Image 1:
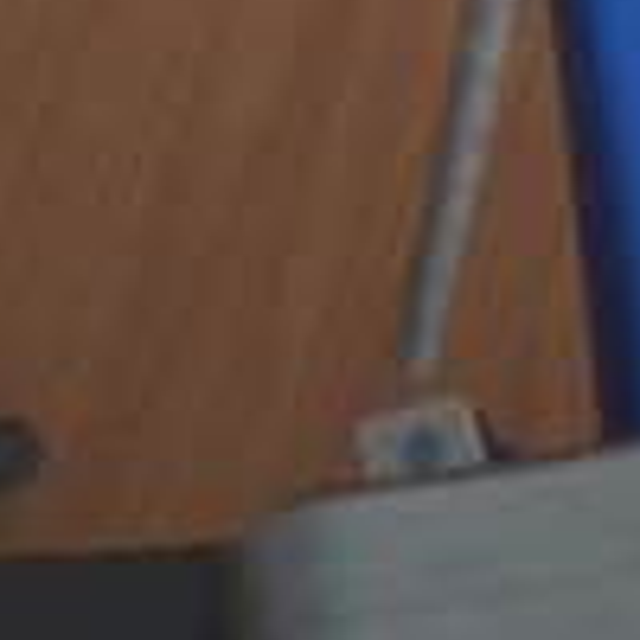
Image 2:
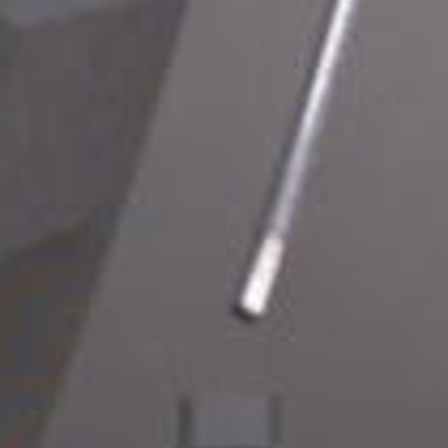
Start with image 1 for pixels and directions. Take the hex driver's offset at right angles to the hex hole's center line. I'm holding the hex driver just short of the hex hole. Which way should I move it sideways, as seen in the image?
Left.
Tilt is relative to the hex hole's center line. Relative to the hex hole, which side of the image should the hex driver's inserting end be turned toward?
Right
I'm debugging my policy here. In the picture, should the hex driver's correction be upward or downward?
Downward
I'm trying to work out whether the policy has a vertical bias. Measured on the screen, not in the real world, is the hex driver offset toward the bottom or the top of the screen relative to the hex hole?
Top
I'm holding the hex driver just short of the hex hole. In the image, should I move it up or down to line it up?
down
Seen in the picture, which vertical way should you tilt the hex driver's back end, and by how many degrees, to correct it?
Down, 23°
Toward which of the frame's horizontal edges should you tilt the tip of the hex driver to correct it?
Toward the top edge
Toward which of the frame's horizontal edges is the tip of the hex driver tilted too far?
Toward the bottom edge
